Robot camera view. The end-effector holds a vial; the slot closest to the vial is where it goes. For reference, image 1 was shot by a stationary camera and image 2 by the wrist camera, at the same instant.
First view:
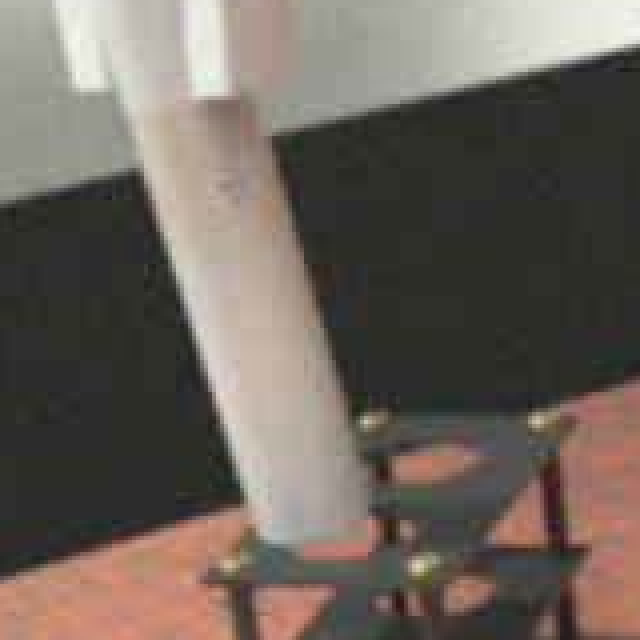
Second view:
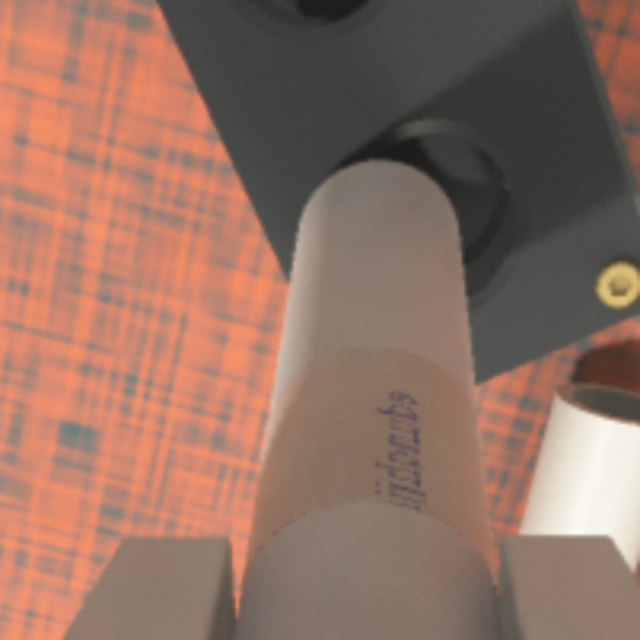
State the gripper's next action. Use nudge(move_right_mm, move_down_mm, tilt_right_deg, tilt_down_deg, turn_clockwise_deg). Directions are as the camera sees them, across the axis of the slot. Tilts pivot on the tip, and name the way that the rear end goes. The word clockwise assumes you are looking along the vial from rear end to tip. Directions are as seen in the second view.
nudge(7.3, -1.9, 1, -10, 0)
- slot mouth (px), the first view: (351, 531)
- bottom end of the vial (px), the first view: (315, 519)
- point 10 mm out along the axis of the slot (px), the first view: (344, 481)
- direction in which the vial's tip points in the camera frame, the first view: [0.28, 0.86, 0.44]
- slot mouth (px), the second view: (431, 224)
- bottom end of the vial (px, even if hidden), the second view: (378, 241)
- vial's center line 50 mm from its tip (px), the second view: (373, 410)
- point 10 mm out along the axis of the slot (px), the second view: (434, 238)
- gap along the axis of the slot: 1.9 mm
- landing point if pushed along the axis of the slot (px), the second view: (378, 238)
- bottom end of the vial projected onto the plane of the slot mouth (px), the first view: (317, 528)
